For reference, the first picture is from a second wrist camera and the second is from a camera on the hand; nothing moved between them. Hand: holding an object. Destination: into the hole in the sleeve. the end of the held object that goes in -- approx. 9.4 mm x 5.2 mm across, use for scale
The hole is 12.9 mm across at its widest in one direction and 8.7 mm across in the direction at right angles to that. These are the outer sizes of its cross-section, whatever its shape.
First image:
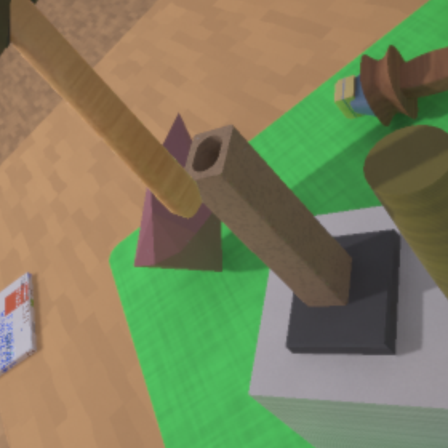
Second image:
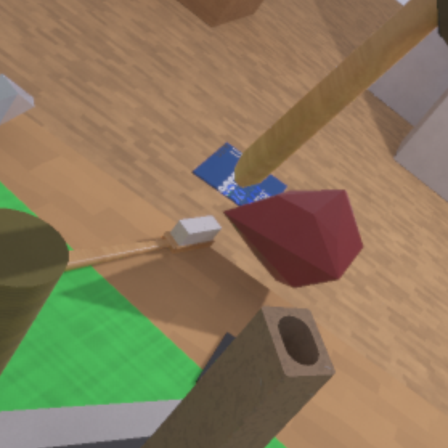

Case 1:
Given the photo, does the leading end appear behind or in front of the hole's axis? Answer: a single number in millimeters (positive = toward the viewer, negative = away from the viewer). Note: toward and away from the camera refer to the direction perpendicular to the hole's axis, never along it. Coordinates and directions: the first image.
32.6

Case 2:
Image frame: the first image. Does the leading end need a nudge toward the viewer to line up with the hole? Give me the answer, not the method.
No

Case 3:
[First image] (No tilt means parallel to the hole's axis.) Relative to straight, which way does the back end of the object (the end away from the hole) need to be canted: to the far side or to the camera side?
Camera side

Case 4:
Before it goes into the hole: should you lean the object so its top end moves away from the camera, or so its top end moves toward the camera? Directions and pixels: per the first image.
toward

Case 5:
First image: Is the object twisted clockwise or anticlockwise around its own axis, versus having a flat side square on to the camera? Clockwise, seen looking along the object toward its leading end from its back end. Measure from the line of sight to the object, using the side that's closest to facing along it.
Anticlockwise

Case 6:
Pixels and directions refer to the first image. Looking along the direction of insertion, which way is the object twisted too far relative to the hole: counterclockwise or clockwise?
clockwise

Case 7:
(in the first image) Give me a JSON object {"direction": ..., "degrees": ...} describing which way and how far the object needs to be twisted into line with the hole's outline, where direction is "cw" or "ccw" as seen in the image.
{"direction": "ccw", "degrees": 10}
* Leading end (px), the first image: [193, 208]
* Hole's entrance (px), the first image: [207, 153]
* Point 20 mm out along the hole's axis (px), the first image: [164, 108]
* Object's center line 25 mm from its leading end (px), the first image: [123, 132]
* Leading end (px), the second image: [240, 177]
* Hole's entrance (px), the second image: [298, 340]
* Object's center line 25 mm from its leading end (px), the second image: [317, 108]
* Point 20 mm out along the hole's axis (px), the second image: [353, 279]
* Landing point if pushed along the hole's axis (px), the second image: [203, 224]
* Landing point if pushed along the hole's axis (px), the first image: [230, 244]
